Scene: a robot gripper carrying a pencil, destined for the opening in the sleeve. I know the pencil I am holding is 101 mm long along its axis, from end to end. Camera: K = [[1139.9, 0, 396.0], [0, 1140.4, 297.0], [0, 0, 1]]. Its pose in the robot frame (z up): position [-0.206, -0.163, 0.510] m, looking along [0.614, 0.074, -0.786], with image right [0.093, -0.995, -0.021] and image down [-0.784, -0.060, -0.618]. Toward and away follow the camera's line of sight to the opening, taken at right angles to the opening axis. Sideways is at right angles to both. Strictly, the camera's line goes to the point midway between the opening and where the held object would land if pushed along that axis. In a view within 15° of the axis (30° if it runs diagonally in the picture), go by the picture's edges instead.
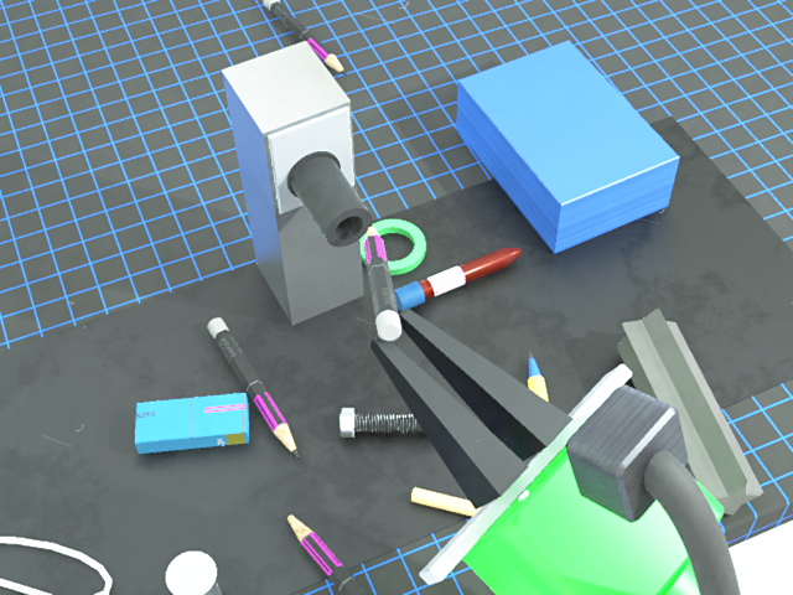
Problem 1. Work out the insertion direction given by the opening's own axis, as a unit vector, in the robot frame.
[0.84, 0.55, 0.00]
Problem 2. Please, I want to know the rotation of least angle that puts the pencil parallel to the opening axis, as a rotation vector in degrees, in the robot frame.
[13, -20, 20]
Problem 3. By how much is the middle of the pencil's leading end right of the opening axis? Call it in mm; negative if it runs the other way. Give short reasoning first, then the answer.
Leading end at [370, 224], opening at [349, 227]
Gap along the axis ≈ 3.3 mm
Pushed straight in, it lands at [367, 220]
Its miss has a component of 19.0 px right
Scale that way ≈ 2.13 px/mm
Offset = 19.0 / 2.13 = 8.9 mm
=> 8.9
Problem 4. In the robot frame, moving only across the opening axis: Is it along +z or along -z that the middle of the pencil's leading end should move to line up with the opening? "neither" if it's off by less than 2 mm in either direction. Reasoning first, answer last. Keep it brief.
Move right ≈ -8.9 mm, along [0.51, -0.79, 0.34]
Move farther from the camera ≈ -3.0 mm, along [0.18, -0.28, -0.94]
z: -8.9 × 0.34 + -3.0 × -0.94 = -0.2 mm
=> neither
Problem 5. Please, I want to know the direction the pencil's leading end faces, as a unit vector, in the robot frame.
[0.90, 0.19, -0.40]
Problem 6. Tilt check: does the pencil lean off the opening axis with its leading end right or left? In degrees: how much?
right, 10°
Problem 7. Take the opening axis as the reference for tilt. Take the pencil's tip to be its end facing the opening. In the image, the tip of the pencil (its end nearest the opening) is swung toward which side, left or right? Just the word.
right
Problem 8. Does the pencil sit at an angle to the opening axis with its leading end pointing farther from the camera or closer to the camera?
farther
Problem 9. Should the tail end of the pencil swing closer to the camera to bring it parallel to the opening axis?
no
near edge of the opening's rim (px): [343, 219]
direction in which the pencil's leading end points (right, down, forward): [-0.10, -0.47, 0.88]
